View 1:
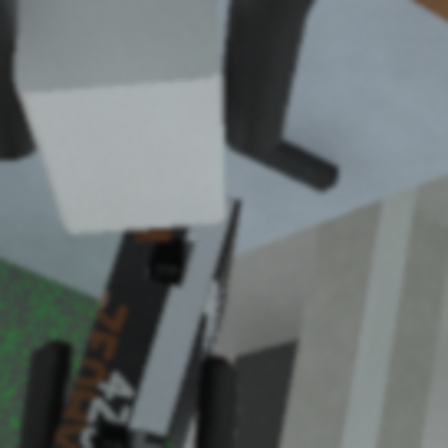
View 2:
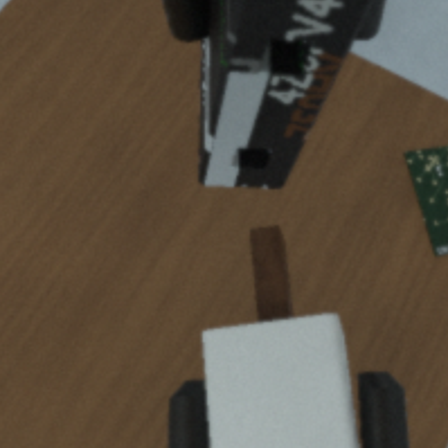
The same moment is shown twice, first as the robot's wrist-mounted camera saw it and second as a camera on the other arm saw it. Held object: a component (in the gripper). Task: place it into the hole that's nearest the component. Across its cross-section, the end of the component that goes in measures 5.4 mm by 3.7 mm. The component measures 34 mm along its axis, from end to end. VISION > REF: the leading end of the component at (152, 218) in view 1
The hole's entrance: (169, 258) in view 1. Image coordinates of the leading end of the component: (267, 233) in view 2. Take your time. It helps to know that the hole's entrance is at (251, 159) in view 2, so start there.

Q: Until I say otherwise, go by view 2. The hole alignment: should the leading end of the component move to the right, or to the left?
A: Left
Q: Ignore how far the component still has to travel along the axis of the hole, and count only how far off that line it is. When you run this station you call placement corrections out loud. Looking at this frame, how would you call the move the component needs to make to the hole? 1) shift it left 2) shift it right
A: 1
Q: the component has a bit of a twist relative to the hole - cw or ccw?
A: ccw
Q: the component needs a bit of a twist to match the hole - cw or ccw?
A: cw
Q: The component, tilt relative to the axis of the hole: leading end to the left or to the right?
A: Left
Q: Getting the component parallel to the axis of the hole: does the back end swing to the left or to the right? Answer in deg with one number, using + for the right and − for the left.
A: -5
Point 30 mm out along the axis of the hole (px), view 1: (175, 107)
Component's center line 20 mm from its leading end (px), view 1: (133, 106)
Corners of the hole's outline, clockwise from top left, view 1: (158, 230), (195, 239), (181, 287), (143, 277)
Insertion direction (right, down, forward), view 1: [0.00, 0.28, 0.96]
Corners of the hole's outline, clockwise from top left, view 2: (237, 148), (272, 150), (264, 170), (231, 168)
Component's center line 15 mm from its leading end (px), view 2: (280, 354)
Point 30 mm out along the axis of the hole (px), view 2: (253, 395)
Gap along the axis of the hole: 10 mm
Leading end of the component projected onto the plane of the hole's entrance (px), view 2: (265, 157)
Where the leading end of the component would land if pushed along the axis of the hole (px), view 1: (152, 262)
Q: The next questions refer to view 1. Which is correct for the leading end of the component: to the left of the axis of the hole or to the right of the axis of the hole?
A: Left
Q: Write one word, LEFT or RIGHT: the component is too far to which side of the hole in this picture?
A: LEFT
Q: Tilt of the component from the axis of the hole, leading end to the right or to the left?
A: Right
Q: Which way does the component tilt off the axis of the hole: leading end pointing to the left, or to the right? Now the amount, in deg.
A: 5° right
